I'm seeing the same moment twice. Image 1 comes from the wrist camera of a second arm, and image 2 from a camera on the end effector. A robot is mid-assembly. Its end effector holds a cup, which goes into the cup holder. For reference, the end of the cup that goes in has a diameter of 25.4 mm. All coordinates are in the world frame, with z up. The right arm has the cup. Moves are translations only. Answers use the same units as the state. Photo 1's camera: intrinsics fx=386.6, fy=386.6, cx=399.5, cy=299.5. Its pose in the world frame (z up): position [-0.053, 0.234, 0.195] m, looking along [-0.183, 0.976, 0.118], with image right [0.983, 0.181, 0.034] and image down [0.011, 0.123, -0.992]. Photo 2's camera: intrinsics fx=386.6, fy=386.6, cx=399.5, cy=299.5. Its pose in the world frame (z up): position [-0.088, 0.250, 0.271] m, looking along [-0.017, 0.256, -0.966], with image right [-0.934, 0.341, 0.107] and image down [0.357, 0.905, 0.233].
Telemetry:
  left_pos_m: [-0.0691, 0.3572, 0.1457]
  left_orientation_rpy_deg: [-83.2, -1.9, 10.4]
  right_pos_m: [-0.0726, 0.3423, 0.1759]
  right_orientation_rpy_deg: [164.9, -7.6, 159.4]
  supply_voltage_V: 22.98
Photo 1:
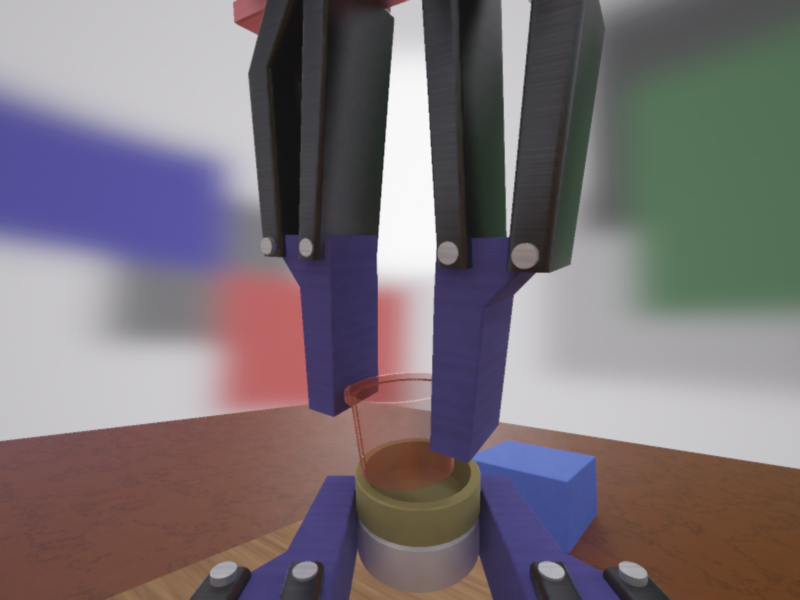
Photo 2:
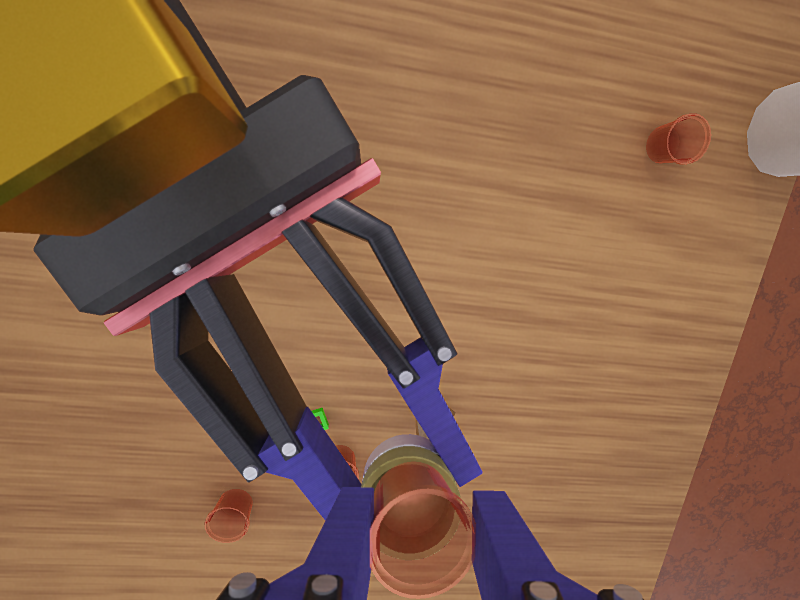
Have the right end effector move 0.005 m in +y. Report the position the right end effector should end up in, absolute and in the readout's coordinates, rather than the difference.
[-0.0726, 0.3473, 0.1759]
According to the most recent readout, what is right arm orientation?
[164.9, -7.6, 159.4]
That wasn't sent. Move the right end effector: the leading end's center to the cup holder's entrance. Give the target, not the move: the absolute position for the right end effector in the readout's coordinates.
[-0.0706, 0.3474, 0.1741]
